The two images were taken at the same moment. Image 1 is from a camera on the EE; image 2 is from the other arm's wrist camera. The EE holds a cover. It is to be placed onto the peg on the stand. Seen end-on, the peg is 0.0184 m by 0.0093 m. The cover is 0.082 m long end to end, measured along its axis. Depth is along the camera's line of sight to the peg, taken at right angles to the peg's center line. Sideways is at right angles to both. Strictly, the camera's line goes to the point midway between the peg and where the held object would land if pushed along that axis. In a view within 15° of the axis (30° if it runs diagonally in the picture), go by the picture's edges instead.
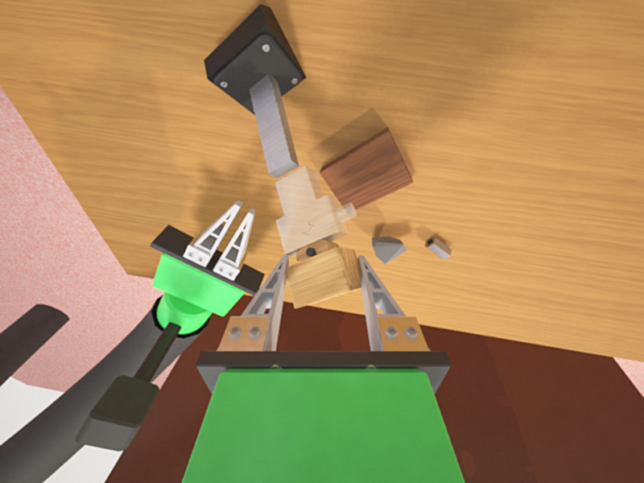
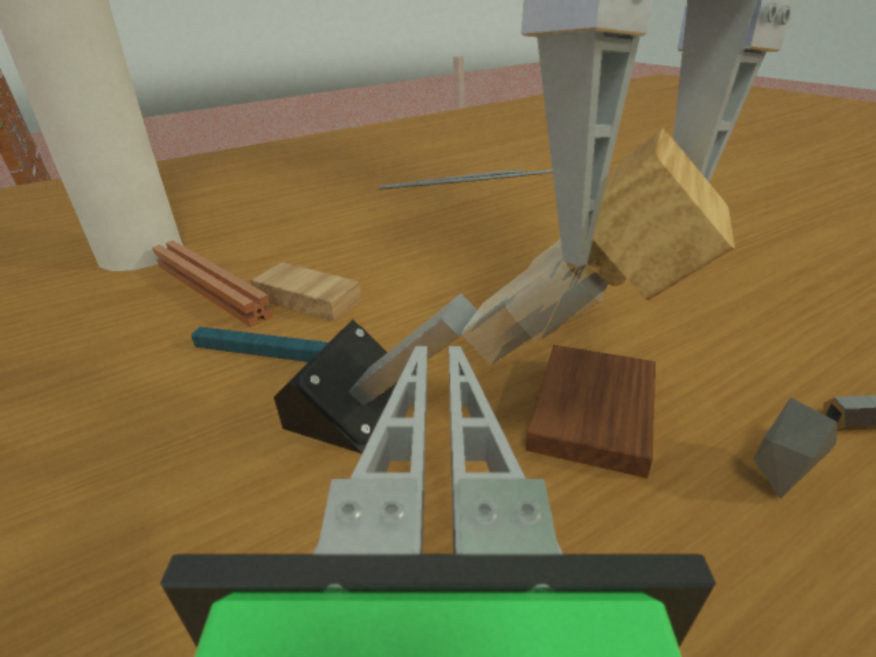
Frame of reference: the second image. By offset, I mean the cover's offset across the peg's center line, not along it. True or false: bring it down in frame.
False
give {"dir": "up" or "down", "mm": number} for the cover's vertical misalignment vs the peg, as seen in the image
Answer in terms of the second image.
{"dir": "down", "mm": 11.0}
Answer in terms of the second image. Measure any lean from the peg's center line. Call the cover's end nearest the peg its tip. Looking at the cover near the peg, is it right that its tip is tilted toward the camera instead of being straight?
Yes
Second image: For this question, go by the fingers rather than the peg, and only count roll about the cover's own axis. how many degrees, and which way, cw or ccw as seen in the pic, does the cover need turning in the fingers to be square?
27° cw
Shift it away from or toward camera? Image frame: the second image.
Toward
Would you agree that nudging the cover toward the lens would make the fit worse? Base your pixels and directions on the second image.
No
